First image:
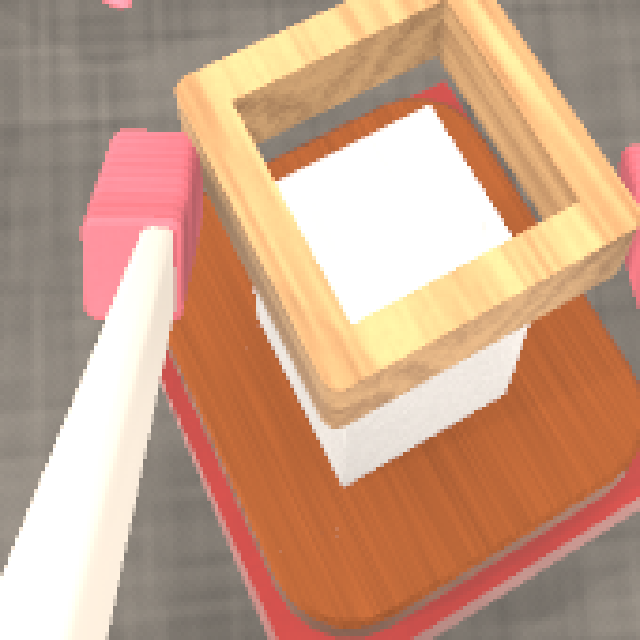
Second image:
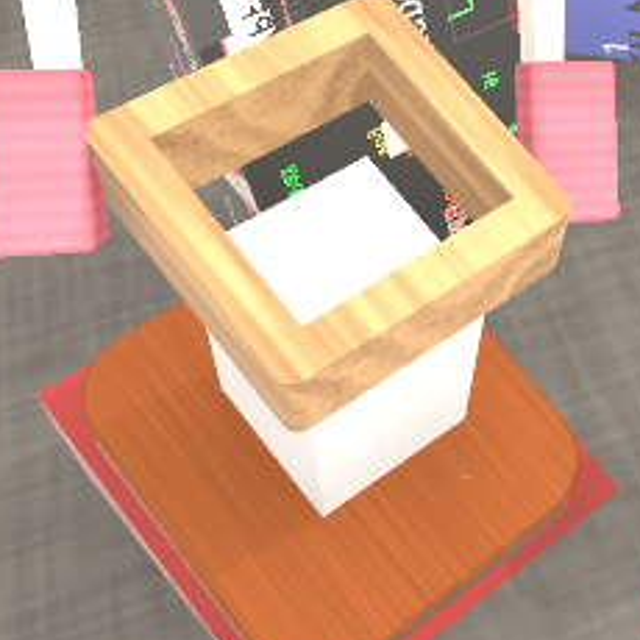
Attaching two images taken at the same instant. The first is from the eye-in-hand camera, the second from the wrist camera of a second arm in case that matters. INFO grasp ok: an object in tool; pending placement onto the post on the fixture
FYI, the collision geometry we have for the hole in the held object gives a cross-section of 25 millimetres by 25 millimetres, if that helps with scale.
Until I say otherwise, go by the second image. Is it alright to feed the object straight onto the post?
Yes. It's lined up and straight, so guide it straight on.
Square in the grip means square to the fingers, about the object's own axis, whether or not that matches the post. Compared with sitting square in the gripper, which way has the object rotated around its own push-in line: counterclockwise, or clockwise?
It has rotated counterclockwise, by 30 degrees.
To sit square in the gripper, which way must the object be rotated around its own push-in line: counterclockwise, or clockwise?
It must be rotated clockwise, by 30 degrees.
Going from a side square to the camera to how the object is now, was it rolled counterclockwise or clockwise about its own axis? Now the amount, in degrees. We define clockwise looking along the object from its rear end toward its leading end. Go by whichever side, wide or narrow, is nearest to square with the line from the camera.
33 degrees counterclockwise
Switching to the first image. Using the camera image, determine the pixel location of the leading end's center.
(396, 201)
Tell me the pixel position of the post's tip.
(392, 239)
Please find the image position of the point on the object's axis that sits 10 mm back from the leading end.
(400, 160)
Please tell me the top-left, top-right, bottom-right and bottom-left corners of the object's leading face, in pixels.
(178, 137), (451, 6), (627, 269), (329, 436)
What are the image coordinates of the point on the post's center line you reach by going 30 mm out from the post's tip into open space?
(405, 117)
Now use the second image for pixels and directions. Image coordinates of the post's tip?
(341, 275)
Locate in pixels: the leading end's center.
(339, 230)
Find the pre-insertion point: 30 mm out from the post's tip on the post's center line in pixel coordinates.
(336, 127)
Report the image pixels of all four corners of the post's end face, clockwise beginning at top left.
(187, 253), (366, 156), (487, 297), (312, 410)
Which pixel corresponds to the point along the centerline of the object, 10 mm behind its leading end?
(338, 181)
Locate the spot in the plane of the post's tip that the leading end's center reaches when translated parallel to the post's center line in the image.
(341, 275)
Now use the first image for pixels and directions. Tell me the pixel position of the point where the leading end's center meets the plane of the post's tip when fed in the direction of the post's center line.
(391, 239)
